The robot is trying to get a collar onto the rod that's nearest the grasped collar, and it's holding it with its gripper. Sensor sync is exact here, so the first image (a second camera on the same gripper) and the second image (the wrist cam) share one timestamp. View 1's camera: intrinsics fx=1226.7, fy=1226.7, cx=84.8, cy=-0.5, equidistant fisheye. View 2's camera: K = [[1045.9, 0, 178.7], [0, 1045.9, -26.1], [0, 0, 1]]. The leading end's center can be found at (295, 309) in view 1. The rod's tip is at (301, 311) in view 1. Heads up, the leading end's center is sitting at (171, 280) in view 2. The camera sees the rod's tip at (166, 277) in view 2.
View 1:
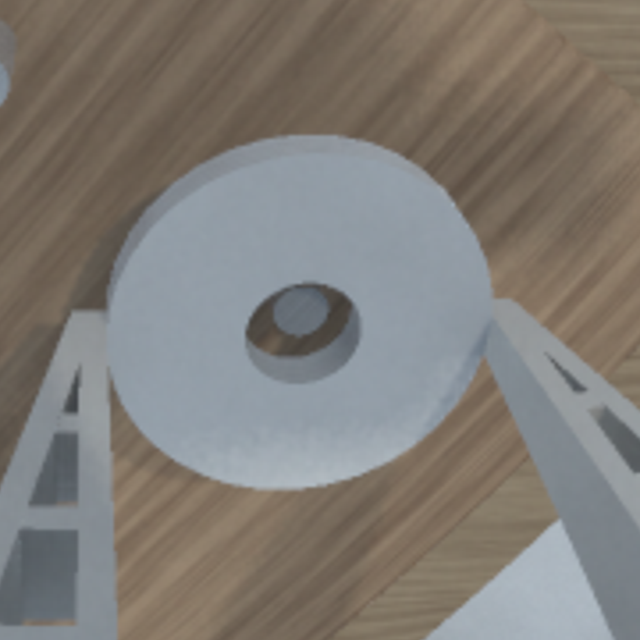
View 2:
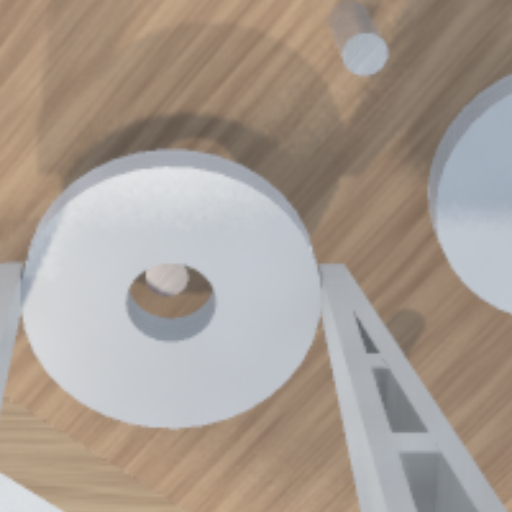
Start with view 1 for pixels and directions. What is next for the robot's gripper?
It's lined up and straight, so push it straight on.
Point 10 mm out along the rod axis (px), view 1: (314, 351)
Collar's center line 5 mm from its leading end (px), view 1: (301, 329)
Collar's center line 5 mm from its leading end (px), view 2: (171, 298)
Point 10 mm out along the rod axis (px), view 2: (166, 313)
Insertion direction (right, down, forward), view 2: [-0.01, -0.29, 0.96]
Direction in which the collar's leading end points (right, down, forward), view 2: [-0.01, -0.29, 0.96]
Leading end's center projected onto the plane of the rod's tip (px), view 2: (171, 280)
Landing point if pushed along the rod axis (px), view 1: (295, 308)
